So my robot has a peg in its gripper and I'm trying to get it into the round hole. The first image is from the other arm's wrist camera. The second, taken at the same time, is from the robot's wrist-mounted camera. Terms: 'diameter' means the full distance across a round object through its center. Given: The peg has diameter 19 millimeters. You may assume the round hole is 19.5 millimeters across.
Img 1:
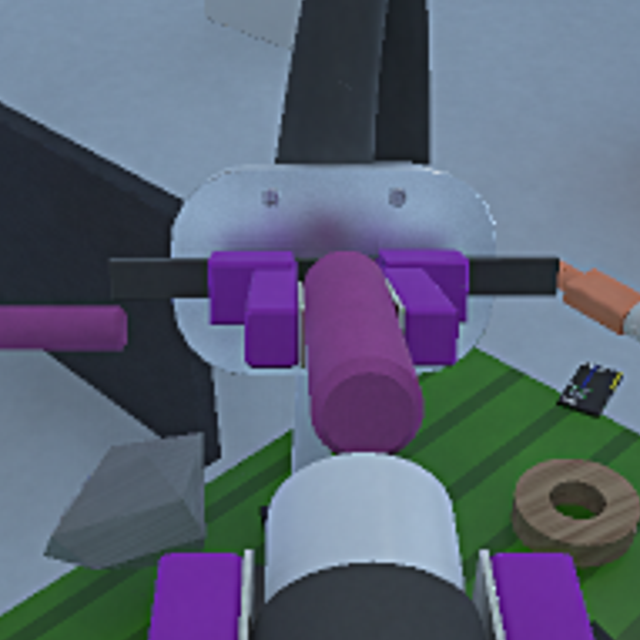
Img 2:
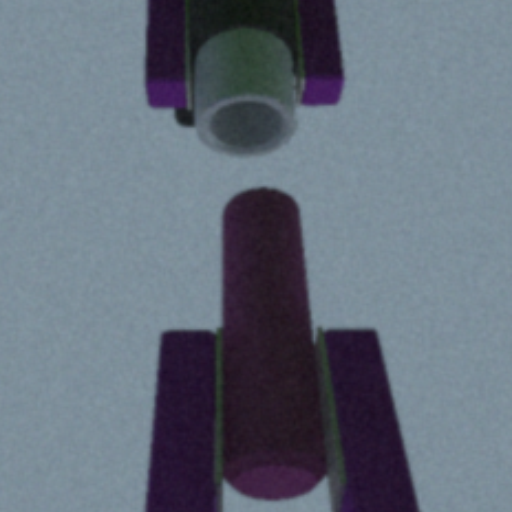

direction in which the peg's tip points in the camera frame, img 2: [-0.01, -0.77, 0.64]
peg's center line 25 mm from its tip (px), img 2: x=265, y=288
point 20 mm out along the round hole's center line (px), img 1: x=354, y=431
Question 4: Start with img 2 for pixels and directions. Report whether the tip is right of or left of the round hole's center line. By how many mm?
2.7 mm right
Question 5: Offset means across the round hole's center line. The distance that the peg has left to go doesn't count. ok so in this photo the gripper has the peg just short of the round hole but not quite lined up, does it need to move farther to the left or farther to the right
farther to the left
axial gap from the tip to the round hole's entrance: 26.2 mm
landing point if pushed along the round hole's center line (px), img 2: x=256, y=124
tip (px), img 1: x=368, y=415
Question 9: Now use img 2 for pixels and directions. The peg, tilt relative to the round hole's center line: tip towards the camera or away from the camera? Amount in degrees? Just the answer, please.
15.3° away
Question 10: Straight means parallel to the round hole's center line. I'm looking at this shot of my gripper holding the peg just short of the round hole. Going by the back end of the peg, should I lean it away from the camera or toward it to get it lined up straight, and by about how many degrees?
Away from the camera, 15.3°
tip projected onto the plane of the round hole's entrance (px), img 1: x=376, y=528
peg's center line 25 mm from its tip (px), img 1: x=357, y=361
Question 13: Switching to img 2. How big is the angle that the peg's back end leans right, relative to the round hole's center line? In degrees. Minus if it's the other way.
-0.2
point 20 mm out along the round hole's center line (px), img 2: x=249, y=193
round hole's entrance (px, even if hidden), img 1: x=359, y=520
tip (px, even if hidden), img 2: x=260, y=210
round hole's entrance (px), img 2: x=246, y=128
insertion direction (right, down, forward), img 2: [-0.03, -0.91, 0.42]
